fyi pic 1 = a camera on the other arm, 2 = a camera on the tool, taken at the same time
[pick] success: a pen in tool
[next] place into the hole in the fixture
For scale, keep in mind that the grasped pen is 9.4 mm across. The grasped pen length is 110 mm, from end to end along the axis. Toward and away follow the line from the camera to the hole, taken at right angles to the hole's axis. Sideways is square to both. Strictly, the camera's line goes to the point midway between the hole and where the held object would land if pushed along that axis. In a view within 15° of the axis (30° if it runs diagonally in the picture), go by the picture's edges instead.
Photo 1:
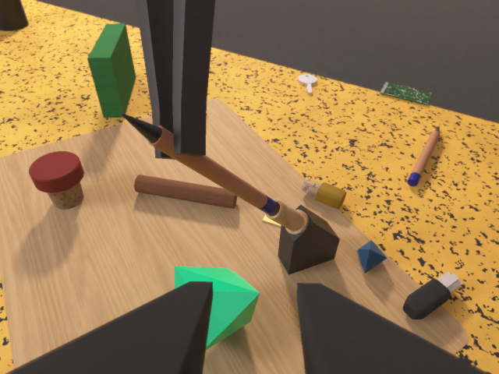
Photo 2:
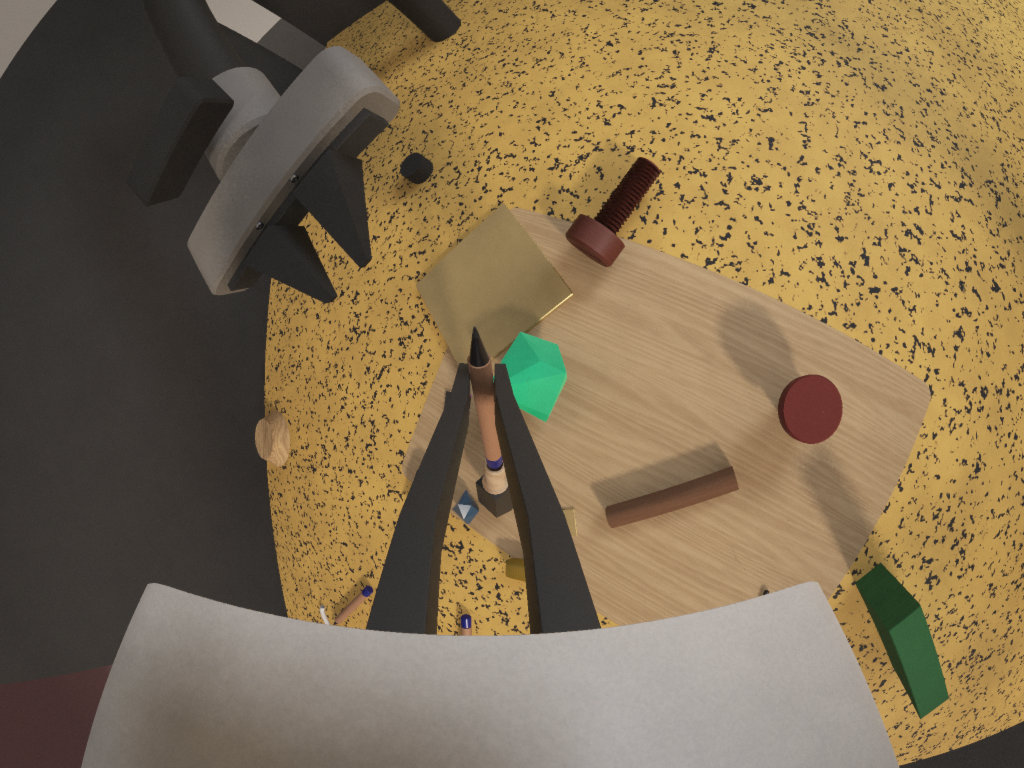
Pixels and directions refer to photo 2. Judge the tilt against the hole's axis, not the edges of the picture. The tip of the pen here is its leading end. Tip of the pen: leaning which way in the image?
Right
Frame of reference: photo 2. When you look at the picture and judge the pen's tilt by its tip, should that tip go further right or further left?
The tip should go further left.
